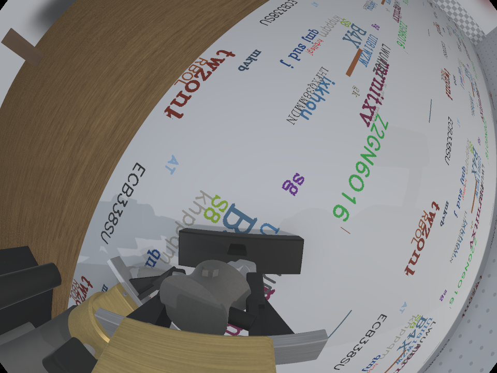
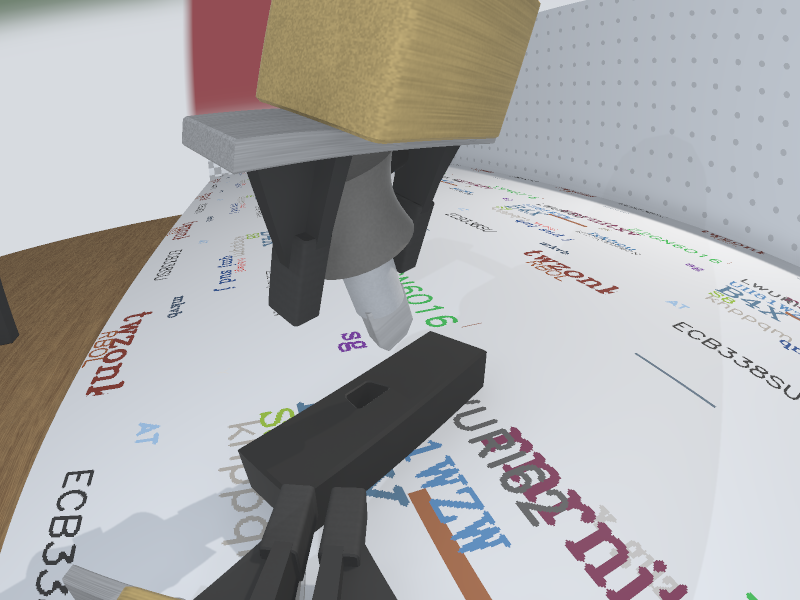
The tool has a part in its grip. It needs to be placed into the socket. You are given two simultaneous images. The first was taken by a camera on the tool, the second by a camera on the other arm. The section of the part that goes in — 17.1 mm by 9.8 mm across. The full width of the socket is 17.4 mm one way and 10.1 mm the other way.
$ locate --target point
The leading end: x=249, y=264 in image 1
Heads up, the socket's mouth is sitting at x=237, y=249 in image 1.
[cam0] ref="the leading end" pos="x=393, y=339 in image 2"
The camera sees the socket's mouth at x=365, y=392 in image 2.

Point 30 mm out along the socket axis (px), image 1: x=234, y=260
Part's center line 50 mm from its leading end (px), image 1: x=214, y=291
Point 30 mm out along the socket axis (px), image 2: x=360, y=325
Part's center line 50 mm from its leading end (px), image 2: x=353, y=227
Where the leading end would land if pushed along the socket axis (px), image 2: x=394, y=385
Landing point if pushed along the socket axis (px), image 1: x=249, y=256
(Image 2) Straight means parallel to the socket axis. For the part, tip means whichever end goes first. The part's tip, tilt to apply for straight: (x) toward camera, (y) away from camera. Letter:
x
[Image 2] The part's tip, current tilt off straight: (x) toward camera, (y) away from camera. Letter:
y
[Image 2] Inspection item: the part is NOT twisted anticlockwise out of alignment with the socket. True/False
True
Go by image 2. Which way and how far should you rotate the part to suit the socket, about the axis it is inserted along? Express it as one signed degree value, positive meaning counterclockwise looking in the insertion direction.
+6°
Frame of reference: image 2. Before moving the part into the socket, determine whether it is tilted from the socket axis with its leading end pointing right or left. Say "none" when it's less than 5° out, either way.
Right
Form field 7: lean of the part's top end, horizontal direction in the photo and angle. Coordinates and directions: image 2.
Left, 13°
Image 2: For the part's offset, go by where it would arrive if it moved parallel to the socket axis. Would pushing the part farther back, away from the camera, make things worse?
Yes
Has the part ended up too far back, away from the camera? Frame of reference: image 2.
Yes
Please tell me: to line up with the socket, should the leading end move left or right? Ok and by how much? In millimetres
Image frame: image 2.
Left, 11.6 mm
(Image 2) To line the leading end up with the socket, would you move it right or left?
Left
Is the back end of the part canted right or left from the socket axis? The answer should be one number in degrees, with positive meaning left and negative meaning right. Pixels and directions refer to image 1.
21
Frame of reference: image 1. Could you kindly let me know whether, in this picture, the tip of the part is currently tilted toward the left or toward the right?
The tip is tilted toward the right.
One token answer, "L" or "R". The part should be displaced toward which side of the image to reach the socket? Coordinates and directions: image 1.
L
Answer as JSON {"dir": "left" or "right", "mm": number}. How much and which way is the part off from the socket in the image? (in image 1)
{"dir": "right", "mm": 11.2}
